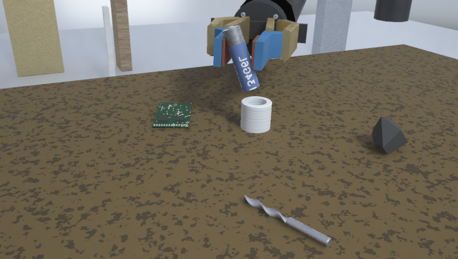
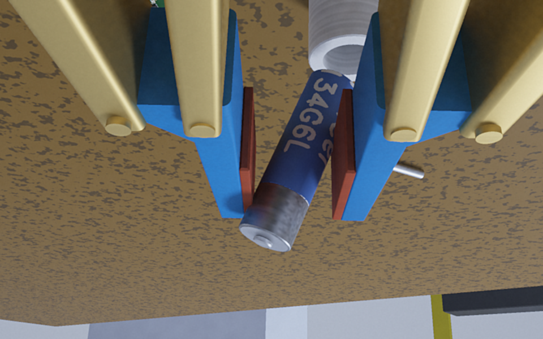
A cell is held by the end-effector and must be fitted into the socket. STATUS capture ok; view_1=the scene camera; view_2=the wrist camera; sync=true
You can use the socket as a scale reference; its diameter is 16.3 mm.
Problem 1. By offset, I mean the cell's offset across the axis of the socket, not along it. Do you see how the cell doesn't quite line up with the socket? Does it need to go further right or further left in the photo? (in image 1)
It needs to go further right.

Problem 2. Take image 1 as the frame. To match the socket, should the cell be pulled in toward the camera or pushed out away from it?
Pulled in

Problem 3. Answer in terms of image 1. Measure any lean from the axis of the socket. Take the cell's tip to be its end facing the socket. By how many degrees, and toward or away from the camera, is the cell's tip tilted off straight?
5 degrees, toward the camera.

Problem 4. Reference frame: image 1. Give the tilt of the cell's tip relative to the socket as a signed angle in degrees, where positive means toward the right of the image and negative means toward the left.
+21°

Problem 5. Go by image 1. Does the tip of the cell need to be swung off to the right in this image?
No.

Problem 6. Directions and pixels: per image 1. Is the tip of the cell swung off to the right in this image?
Yes.
